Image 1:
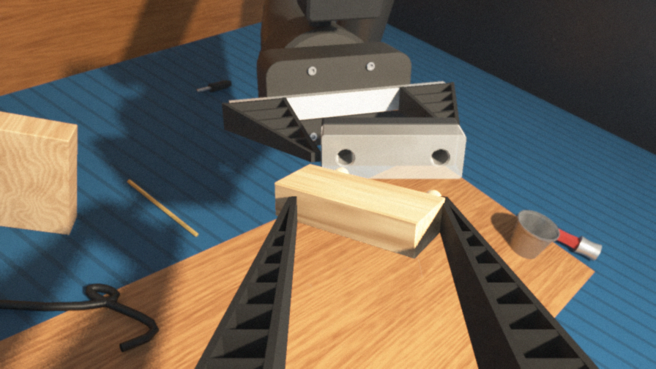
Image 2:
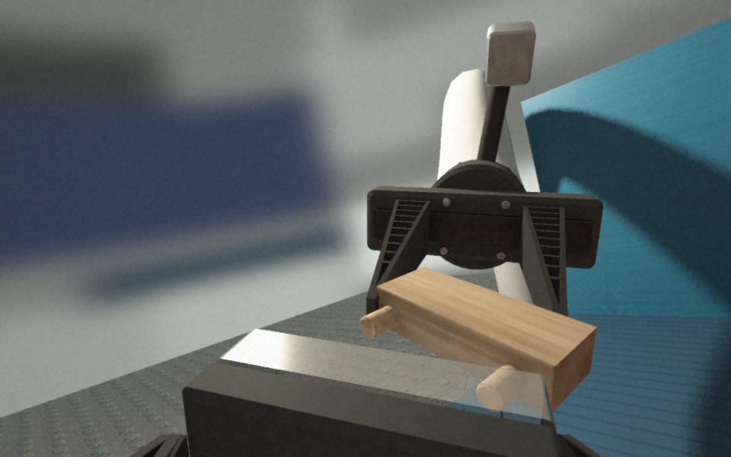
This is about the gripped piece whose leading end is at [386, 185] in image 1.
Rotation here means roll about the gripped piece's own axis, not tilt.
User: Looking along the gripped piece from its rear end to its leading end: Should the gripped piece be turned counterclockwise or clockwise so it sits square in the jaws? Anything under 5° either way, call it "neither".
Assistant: neither

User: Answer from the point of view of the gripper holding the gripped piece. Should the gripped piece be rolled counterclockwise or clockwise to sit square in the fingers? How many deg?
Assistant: Counterclockwise, 1°
